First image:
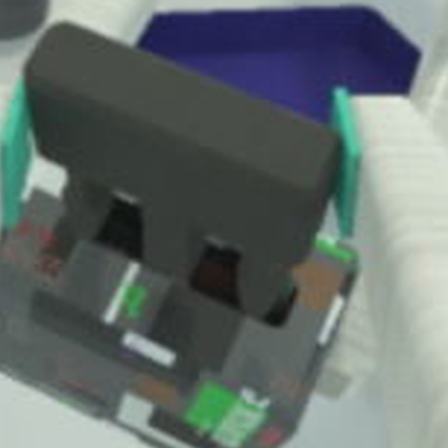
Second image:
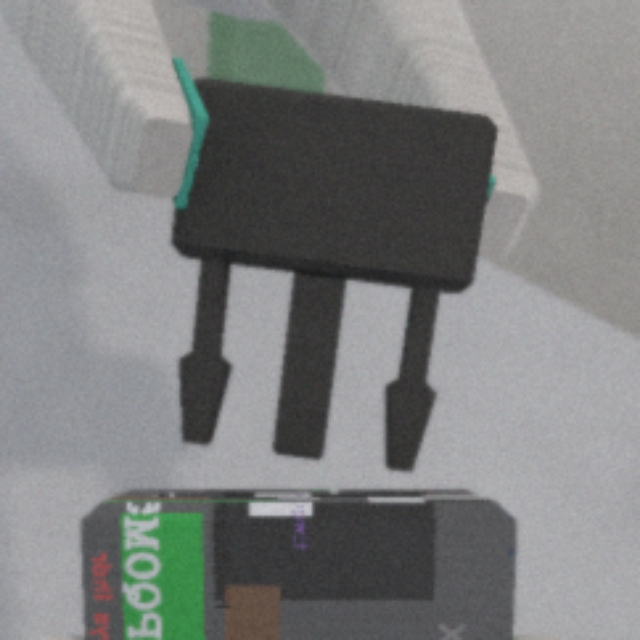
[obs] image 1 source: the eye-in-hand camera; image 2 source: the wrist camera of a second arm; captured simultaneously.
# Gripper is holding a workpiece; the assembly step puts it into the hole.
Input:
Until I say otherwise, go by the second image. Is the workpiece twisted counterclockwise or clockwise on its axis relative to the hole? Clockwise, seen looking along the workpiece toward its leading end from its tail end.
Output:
clockwise
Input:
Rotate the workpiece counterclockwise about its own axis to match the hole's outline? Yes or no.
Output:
yes
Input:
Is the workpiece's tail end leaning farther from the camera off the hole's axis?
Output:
no
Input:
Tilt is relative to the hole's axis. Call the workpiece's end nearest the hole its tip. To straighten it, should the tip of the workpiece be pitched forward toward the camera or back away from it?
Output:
The tip should be pitched forward toward the camera.
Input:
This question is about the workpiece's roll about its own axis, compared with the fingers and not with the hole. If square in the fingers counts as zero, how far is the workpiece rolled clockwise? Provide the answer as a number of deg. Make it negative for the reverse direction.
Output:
24
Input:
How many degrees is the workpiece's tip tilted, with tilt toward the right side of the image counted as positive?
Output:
-7°
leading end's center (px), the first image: (175, 256)
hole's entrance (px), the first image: (185, 255)
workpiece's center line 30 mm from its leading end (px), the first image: (178, 141)
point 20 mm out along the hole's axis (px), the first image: (204, 203)
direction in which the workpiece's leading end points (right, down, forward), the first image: [0.00, 0.53, 0.85]
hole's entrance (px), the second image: (289, 495)
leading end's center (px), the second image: (298, 455)
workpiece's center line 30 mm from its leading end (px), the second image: (332, 182)
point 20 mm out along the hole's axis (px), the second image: (289, 316)
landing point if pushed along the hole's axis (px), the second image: (298, 494)
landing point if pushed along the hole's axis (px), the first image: (171, 266)
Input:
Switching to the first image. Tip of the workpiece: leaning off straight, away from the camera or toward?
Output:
Toward
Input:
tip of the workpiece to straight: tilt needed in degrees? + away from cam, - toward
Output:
+4°
